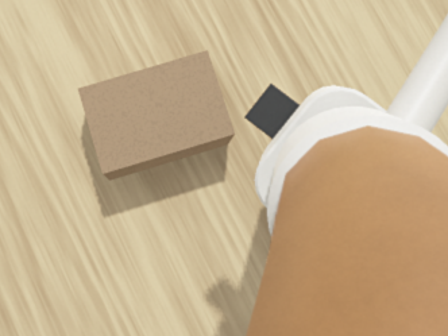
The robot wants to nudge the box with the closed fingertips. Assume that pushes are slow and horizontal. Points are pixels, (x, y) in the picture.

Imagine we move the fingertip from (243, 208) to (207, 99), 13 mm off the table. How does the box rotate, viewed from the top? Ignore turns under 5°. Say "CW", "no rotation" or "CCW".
CCW
